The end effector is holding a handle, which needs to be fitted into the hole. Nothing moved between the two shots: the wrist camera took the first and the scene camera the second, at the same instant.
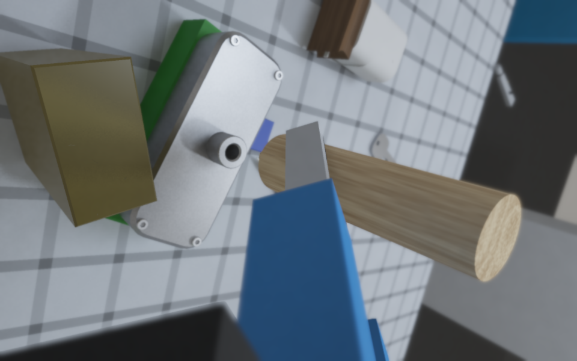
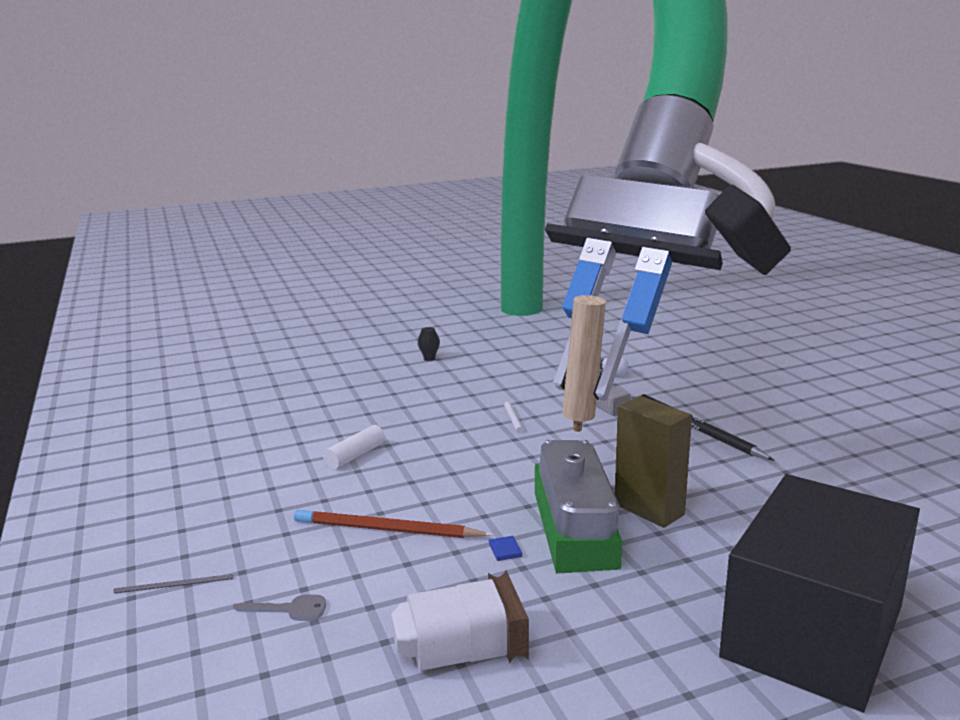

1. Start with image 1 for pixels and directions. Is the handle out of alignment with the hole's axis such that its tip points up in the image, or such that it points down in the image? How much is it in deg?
0°
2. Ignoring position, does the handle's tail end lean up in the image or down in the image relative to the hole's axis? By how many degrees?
0°
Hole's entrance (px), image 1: (233, 152)
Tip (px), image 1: (264, 156)
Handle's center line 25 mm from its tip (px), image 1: (308, 171)
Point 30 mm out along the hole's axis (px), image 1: (275, 168)
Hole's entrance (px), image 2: (574, 456)
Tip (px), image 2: (577, 430)
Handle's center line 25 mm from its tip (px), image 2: (580, 394)
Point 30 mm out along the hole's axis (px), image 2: (578, 414)
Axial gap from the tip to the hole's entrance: 20 mm
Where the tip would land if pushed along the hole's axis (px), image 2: (574, 458)
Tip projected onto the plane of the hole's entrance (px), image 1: (237, 146)
